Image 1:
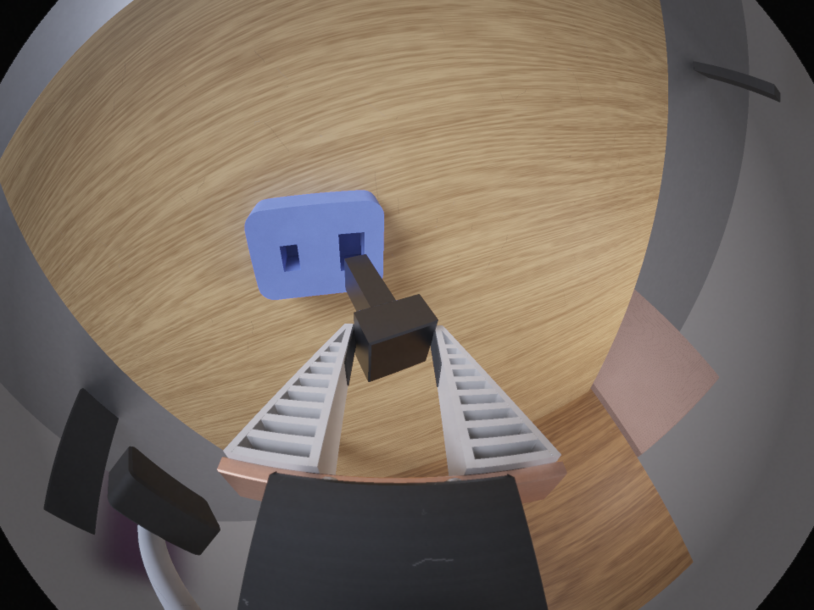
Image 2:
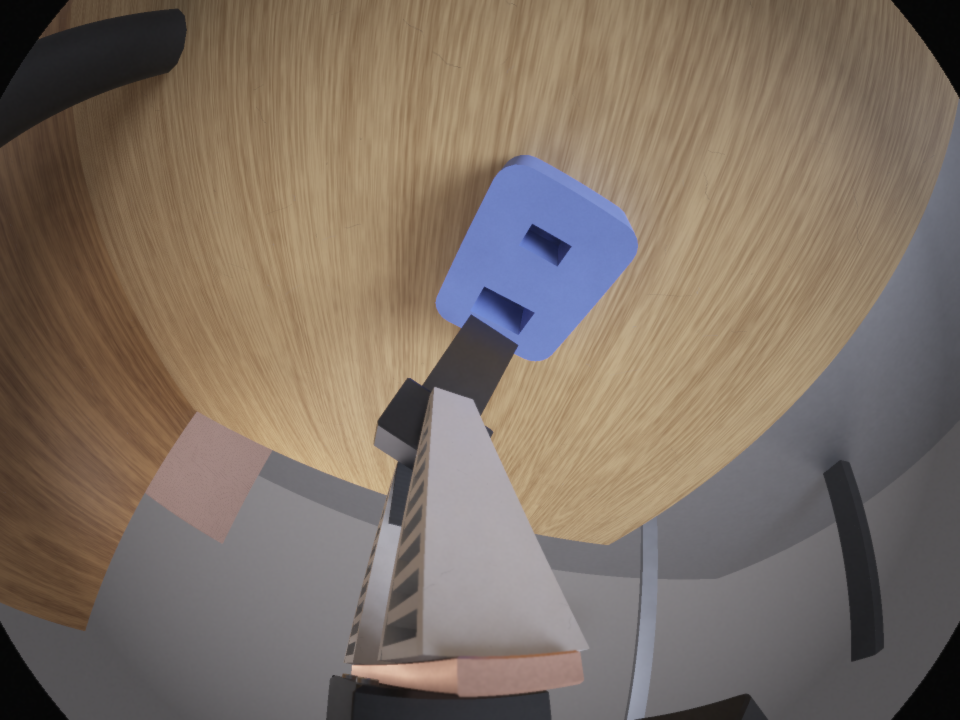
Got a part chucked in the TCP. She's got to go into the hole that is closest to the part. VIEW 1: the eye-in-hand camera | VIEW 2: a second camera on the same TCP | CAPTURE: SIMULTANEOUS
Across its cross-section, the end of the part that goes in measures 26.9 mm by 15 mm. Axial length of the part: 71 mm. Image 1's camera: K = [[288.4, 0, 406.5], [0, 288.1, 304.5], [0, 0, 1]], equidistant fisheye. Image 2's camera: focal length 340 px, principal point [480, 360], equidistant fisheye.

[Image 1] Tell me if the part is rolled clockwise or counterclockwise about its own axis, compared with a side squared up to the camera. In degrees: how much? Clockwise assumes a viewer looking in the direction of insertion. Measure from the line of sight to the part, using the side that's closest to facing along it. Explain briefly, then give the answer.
Across its tip, its midline runs from [344, 274] to [365, 269]
Square to the camera, that would run from [345, 277] to [365, 266]
So it's rolled about 22° clockwise
Answer: Clockwise, 22°
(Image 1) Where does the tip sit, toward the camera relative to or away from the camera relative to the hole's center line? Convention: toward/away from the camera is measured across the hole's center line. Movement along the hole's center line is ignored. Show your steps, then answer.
Image 1: tip at [355, 272], hole at [352, 252]
Image 2: tip at [489, 337], hole at [502, 311]
Let g be the gap along the axis, d the offset away from image 1's camera, and s the offset to the right in image 1
s ≈ -0.7 mm
In image 1 it looks 13.7 mm out along the axis: 0.46 g + 0.89 d = 13.7
In image 2 it looks 13.7 mm out along the axis: 0.59 g - 0.09 d + 0.8 s = 13.7
Solving: g = 24.6 mm, d = 2.7 mm
Answer: Away
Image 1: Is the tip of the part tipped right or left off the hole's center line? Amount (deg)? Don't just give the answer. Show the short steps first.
Tip at [355, 272]
50 mm back along its center line: [385, 326]
If it were straight, that would be at [365, 320]
The difference has a component of 18.8 px right
At about 1.82 px/mm, that's 18.8 / 1.82 = 10.3 mm
Its rear end leans asin(10.3 / 50) = 12° that way, so its tip points left
Answer: Left, 12°
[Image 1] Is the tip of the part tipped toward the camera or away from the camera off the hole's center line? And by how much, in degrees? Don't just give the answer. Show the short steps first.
Tip at [355, 272]
50 mm back along its center line: [385, 326]
If it were straight, that would be at [365, 320]
The difference has a component of 12.5 px away from the camera
At about 1.35 px/mm, that's 12.5 / 1.35 = 9.3 mm
Its rear end leans asin(9.3 / 50) = 11° that way, so its tip points toward the camera
Answer: Toward, 11°
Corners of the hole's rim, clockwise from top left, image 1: [338, 234], [364, 232], [365, 268], [340, 271]
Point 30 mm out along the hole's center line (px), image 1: [356, 272]
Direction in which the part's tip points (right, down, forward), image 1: [-0.46, -0.68, 0.58]
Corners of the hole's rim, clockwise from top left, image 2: [484, 286], [534, 312], [518, 335], [470, 310]
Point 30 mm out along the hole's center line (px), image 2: [492, 347]
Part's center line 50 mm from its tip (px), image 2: [438, 420]
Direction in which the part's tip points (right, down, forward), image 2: [0.43, -0.72, 0.54]
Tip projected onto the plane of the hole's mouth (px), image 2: [497, 309]
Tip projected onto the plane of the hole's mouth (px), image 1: [351, 255]
